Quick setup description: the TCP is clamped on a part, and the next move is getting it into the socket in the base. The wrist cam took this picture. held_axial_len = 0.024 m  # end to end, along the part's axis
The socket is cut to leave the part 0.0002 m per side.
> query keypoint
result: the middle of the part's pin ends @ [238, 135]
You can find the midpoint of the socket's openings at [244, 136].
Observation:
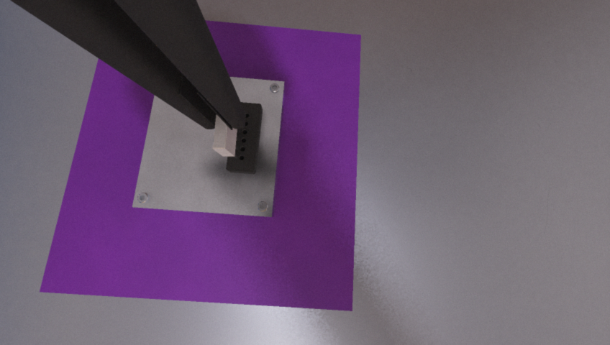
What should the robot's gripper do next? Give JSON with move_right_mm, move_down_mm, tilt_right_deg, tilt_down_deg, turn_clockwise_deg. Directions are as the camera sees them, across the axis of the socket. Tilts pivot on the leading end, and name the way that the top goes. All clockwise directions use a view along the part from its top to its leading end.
{"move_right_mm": 3.1, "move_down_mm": 0.2, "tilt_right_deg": 7, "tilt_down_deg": 2, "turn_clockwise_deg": 3}

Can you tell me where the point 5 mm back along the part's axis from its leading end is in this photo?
[235, 131]

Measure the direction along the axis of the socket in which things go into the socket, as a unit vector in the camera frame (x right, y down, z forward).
[-0.04, 0.18, 0.98]

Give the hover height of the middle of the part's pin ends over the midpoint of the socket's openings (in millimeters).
1

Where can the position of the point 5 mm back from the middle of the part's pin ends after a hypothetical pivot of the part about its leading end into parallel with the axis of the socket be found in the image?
[236, 132]

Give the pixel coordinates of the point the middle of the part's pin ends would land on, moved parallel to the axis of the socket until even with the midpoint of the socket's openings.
[238, 135]
